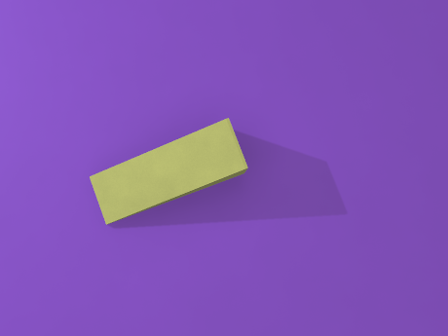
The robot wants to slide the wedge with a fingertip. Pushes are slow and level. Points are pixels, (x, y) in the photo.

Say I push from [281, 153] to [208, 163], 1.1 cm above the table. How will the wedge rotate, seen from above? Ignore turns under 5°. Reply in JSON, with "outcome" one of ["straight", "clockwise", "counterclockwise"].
{"outcome": "straight"}
